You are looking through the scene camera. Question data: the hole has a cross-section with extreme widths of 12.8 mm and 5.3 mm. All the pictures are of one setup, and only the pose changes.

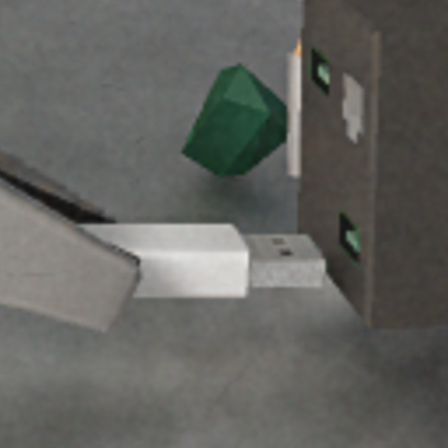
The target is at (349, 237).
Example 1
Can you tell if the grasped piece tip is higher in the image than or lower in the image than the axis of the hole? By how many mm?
Lower, 3.4 mm

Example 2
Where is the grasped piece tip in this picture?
(316, 261)

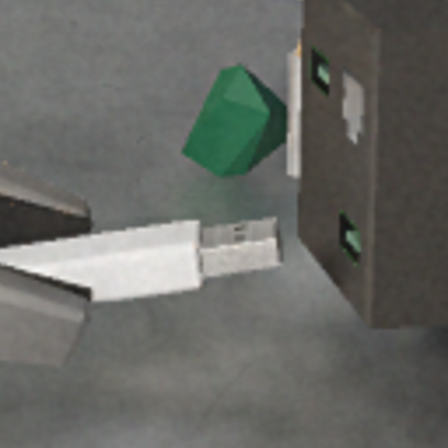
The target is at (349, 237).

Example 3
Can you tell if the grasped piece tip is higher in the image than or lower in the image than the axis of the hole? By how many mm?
Lower, 0.1 mm

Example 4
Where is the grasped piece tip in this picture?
(279, 241)

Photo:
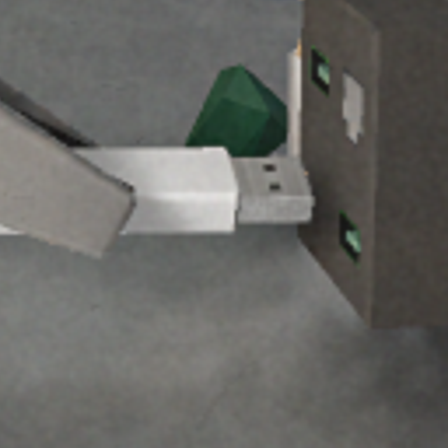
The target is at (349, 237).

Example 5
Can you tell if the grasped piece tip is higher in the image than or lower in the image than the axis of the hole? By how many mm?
Higher, 7.9 mm

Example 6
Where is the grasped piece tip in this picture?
(306, 188)

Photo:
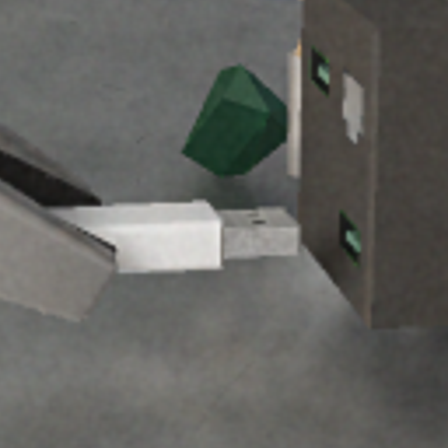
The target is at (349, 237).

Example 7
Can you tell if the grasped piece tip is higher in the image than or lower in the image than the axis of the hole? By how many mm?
Higher, 1.4 mm

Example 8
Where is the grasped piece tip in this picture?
(292, 231)

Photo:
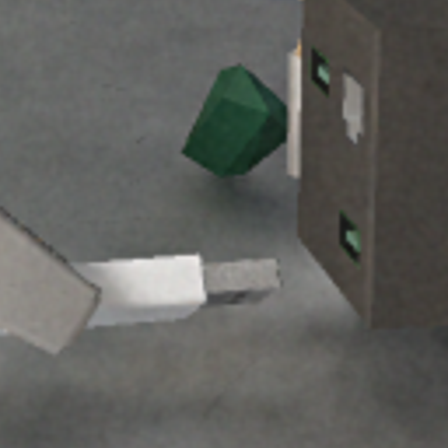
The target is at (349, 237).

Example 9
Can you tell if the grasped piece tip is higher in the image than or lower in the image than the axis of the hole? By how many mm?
Lower, 6.0 mm

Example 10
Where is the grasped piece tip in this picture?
(269, 280)

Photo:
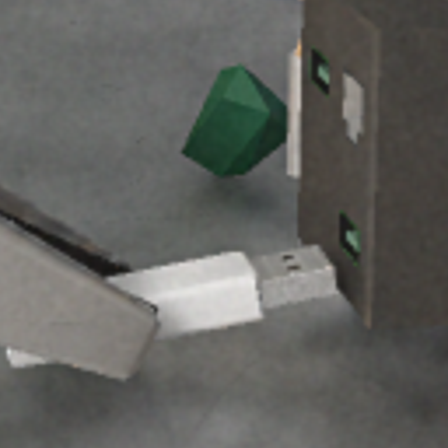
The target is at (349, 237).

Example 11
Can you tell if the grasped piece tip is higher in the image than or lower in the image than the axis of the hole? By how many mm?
Lower, 4.6 mm

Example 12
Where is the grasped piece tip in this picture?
(328, 268)

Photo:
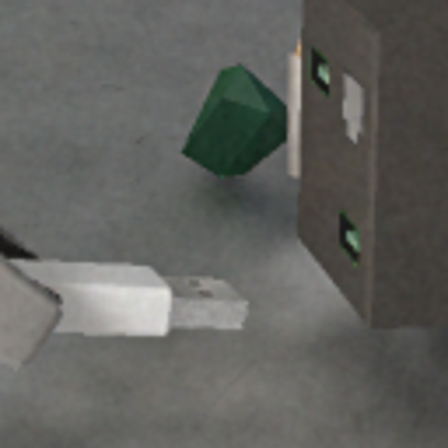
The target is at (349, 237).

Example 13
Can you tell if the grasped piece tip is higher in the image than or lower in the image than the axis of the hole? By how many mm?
Lower, 9.3 mm

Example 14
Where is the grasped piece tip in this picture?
(234, 304)

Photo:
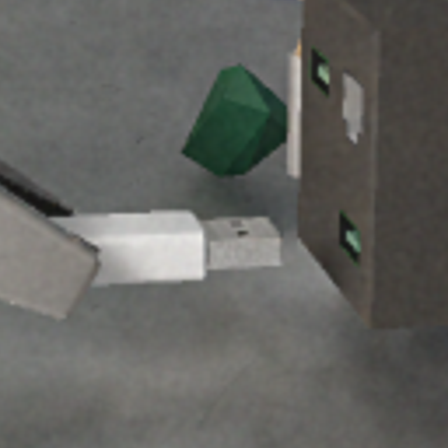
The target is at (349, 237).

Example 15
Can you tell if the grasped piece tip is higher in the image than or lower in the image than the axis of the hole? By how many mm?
0.0 mm

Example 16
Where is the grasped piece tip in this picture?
(275, 241)
